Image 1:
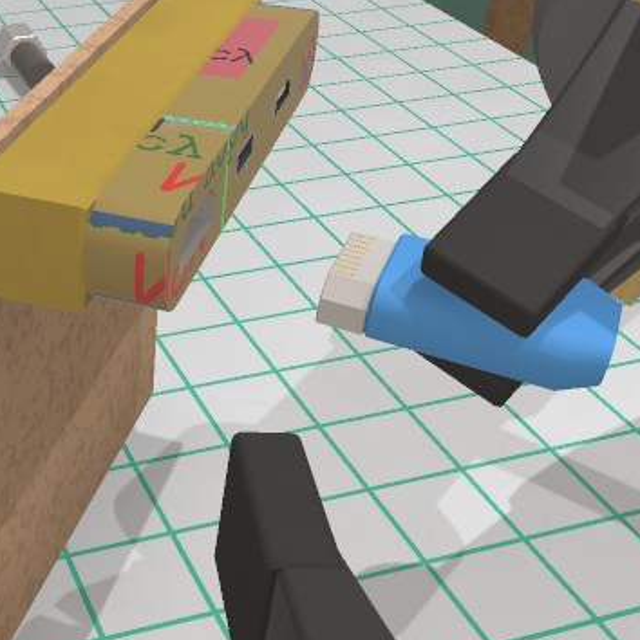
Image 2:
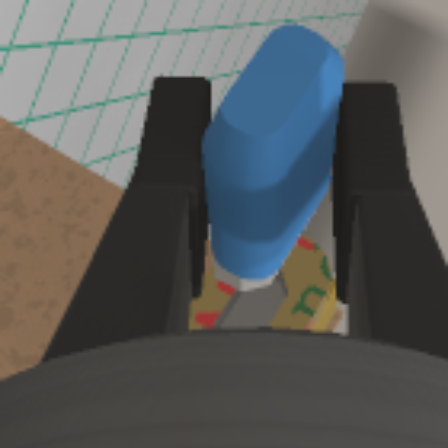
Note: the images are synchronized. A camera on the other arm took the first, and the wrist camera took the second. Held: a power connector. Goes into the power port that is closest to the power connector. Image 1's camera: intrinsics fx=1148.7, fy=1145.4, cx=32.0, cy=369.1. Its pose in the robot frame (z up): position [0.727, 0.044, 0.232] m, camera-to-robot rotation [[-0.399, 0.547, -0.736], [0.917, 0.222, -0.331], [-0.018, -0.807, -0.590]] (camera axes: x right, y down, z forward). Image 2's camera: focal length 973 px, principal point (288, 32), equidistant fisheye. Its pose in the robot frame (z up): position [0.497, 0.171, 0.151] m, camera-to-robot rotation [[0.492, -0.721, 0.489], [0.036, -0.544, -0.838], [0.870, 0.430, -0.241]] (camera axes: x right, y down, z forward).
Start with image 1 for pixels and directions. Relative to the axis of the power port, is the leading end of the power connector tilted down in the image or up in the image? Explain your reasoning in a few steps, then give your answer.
Leading end at (336, 270)
30 mm back along its center line: (513, 318)
If it were straight, that would be at (517, 305)
The difference has a component of 13.1 px down in the image
At about 6.05 px/mm, that's 13.1 / 6.05 = 2.2 mm
Its back end leans asin(2.2 / 30) = 4° that way, so its leading end points up in the image
So: Up
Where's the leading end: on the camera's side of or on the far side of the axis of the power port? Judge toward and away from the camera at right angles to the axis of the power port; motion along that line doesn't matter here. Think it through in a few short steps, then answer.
Image 1: leading end at (336, 270), power port at (198, 227)
Image 2: leading end at (271, 235), power port at (246, 316)
Let g be the gap along the axis, d the offset away from image 1's camera, and s the offset downward in image 1
s ≈ 3.1 mm
In image 1 it looks 25.1 mm out along the axis: 0.97 g + 0.22 d = 25.1
In image 2 it looks 4.2 mm across the axis (right is positive): -0.88 d - 0.48 s = 4.2
Solving: g = 27.3 mm, d = -6.5 mm
So: Camera's side
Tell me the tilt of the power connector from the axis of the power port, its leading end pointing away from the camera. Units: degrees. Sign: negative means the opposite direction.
2
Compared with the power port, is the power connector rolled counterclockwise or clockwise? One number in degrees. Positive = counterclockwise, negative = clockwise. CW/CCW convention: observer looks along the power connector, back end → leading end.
1
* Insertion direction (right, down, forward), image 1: [-0.92, -0.22, 0.33]
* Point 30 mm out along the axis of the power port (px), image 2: (246, 263)
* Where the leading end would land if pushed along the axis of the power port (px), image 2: (268, 287)
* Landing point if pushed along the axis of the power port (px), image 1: (187, 242)
